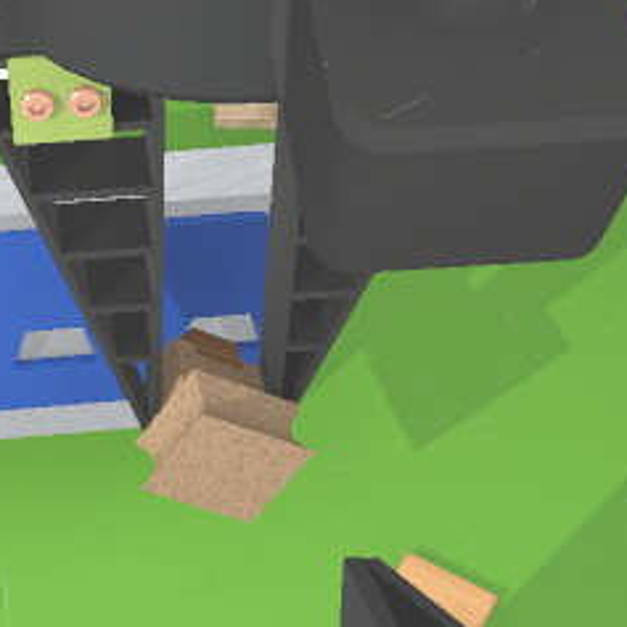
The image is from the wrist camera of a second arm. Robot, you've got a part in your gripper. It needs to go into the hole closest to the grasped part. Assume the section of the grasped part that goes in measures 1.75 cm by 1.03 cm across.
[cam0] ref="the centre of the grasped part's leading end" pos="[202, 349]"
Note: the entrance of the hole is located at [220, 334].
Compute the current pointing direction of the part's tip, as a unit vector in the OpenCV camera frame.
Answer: [-0.04, -0.65, 0.76]

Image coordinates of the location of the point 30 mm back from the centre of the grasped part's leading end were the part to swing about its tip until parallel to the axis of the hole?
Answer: [224, 456]

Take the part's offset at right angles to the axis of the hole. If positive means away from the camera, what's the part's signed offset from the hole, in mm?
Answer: -8.1 mm

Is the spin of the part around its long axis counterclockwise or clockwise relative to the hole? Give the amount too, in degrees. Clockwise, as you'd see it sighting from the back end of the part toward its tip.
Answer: clockwise, 30 degrees

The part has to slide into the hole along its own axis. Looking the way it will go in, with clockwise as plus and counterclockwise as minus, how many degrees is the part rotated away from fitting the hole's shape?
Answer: +30°

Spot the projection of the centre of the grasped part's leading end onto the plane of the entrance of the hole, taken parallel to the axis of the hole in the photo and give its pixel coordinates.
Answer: [195, 315]

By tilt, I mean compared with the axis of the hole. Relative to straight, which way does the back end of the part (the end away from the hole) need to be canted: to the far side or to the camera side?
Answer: Far side

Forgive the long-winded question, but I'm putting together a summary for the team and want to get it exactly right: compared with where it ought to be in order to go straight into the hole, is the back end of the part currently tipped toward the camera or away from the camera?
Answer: Toward

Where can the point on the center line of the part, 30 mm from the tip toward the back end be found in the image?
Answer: [222, 448]

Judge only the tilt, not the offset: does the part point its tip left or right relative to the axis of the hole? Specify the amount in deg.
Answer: 0 degrees

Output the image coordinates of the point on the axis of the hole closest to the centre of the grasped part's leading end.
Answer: [227, 368]
